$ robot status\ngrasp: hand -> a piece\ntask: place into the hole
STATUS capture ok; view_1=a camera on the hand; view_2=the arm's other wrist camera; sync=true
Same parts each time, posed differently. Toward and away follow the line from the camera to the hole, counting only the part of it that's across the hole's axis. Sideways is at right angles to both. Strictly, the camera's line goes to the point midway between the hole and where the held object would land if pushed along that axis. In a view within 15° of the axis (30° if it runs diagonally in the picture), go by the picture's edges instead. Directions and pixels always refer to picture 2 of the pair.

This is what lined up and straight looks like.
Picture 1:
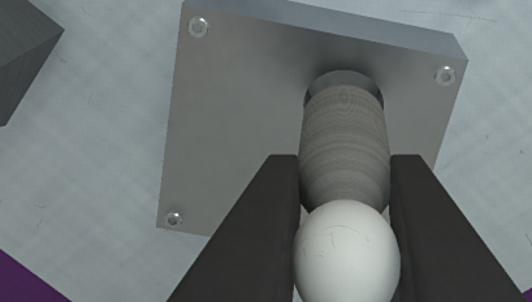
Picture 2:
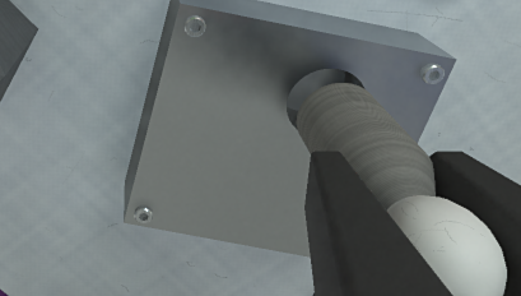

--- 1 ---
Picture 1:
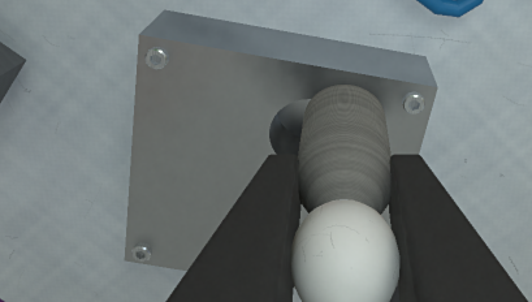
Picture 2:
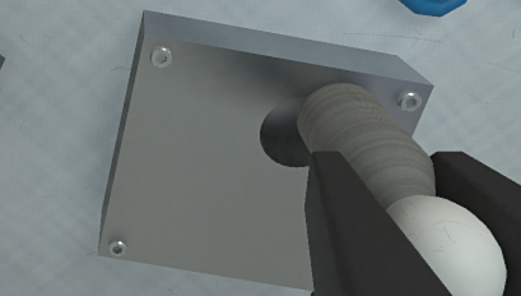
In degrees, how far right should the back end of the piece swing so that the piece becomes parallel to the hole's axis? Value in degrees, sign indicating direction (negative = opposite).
0
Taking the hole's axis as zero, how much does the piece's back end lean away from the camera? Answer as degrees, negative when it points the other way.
0
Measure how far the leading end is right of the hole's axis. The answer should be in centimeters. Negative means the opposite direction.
1.1
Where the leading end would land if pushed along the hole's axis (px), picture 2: (336, 117)
